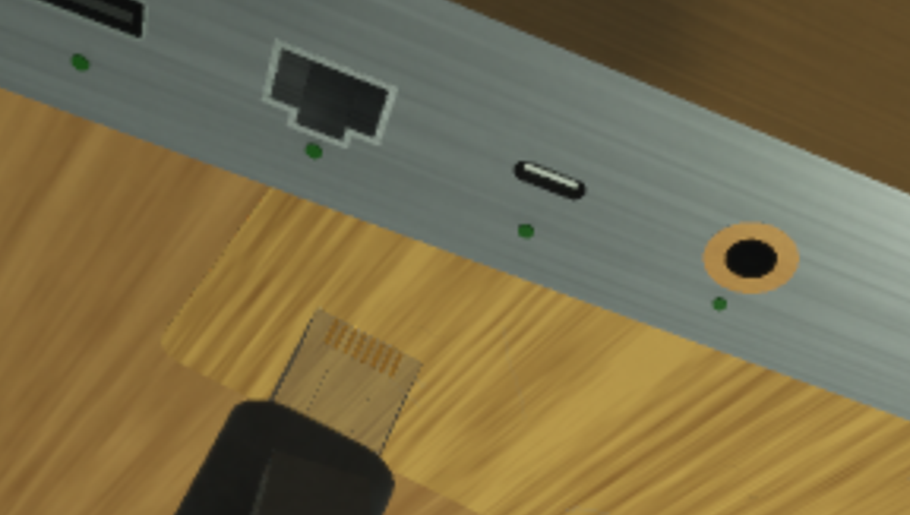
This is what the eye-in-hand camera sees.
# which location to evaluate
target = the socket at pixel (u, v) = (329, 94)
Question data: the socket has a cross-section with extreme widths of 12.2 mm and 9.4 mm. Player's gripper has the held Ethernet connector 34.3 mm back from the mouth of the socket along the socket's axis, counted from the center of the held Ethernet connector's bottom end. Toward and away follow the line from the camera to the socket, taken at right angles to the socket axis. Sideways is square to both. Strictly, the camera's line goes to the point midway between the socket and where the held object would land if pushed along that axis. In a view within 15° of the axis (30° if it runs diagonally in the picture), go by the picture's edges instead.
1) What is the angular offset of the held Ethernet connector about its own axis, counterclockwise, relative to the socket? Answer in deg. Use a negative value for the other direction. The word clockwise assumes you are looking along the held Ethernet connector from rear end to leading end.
-3
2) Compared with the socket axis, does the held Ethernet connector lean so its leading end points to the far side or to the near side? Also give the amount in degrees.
far side, 3°
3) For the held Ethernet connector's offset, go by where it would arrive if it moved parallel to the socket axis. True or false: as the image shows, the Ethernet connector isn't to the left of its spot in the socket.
True
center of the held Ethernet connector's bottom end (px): (362, 353)
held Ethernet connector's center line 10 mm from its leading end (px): (328, 422)
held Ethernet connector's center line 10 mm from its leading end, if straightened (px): (343, 430)
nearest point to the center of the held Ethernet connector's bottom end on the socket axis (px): (263, 324)
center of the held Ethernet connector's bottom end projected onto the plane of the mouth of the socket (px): (416, 124)
